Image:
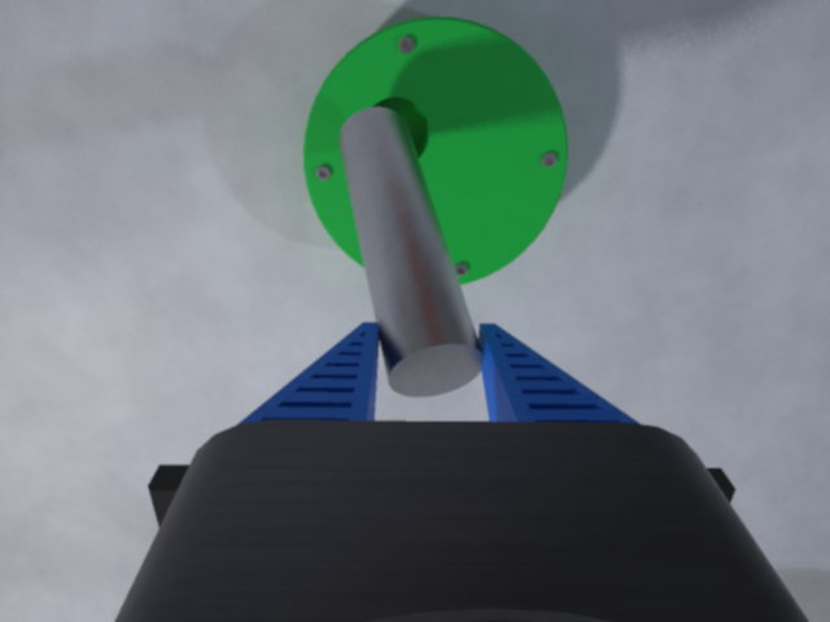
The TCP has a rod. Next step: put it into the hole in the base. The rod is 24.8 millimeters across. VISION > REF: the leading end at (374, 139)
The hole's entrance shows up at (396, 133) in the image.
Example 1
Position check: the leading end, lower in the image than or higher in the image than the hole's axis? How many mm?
0 mm

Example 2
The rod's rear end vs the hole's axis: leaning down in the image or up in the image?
Down

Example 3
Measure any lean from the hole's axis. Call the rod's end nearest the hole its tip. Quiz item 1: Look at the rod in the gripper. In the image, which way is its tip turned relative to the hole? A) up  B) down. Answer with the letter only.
A
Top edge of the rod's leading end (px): (376, 107)
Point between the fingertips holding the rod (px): (428, 334)
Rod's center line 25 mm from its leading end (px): (387, 186)
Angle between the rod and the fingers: 28.1 degrees
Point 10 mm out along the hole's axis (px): (395, 136)

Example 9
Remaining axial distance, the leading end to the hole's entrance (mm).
Can't tell exactly when looking along the axis: probably 7 to 31 mm. A side view would settle it.
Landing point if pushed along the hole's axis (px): (376, 132)
